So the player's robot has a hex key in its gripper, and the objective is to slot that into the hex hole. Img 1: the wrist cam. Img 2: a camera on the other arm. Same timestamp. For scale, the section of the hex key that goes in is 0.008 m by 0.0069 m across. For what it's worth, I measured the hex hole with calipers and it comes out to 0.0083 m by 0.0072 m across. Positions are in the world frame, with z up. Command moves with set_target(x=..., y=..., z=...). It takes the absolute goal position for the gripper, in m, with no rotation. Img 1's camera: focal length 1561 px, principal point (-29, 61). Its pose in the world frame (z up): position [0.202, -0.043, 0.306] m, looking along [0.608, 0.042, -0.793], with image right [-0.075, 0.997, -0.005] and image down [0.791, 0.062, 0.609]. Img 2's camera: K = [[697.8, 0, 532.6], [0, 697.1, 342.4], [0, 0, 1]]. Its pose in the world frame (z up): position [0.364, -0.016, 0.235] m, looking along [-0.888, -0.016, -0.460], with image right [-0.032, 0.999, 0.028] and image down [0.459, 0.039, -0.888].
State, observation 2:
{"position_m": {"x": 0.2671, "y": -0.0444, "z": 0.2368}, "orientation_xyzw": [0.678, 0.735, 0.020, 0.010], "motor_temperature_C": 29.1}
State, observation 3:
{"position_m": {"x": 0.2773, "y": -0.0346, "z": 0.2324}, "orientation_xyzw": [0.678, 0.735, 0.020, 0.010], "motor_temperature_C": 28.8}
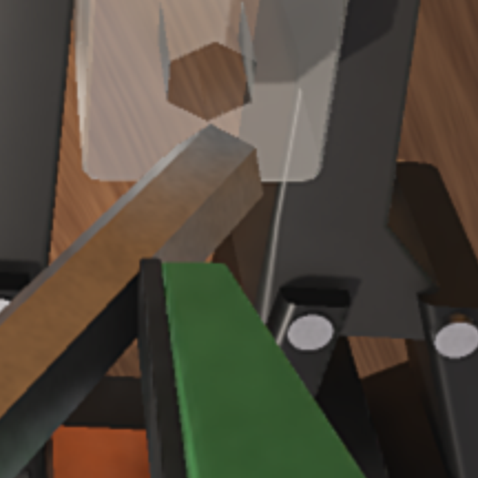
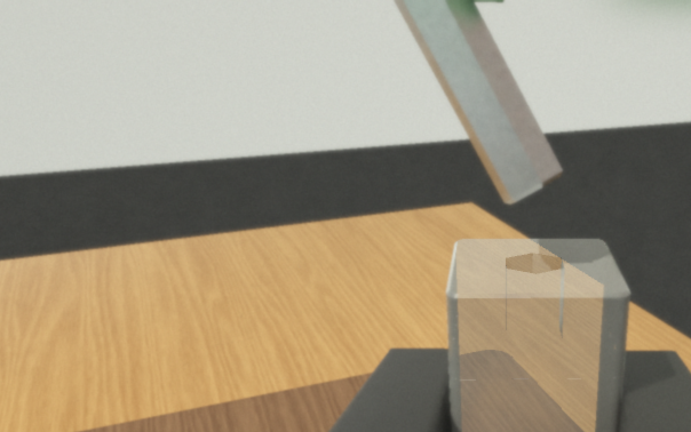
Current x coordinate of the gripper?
0.2773
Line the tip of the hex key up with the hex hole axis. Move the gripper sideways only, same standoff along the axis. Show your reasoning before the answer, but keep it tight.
Now at {"x": 0.2773, "y": -0.0346, "z": 0.2324}
Move by {"x": -0.0016, "y": 0.0000, "z": -0.0001}
x: 0.2773 - 0.0016 = 0.2757
y: -0.0346 + 0.0000 = -0.0346
z: 0.2324 - 0.0001 = 0.2323
Answer: set_target(x=0.2757, y=-0.0346, z=0.2323)
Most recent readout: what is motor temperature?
28.8 C
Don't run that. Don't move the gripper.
set_target(x=0.2773, y=-0.0346, z=0.2324)
